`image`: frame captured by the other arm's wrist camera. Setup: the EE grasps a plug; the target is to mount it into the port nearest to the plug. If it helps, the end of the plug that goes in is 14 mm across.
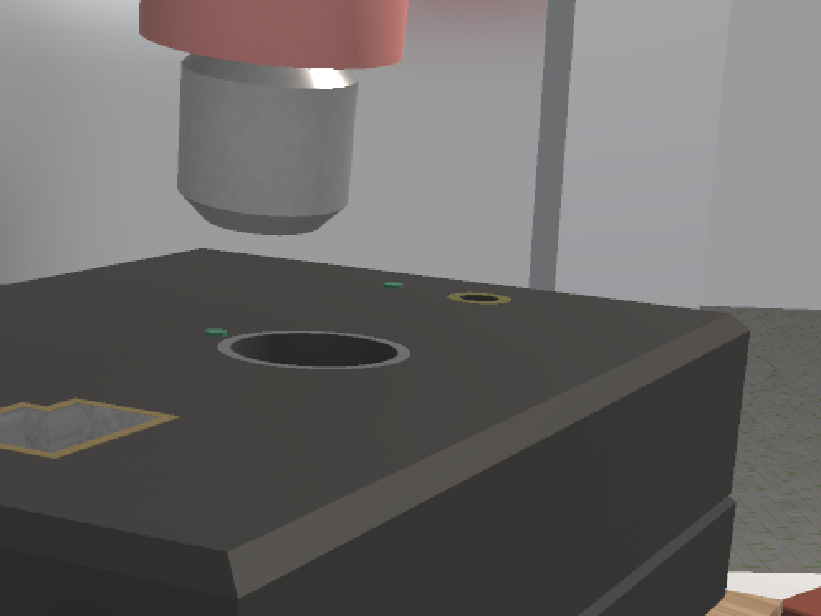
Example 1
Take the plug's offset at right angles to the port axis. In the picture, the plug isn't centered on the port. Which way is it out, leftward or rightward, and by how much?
Leftward, 4.6 mm

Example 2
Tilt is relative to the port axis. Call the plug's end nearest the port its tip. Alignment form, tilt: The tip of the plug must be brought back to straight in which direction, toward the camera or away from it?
The tip must be brought back 7° toward the camera.

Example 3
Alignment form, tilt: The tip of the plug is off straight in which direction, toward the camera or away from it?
The tip is off straight by 7° away from the camera.

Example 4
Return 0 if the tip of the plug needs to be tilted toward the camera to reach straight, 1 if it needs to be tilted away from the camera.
0

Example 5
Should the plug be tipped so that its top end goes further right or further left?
left
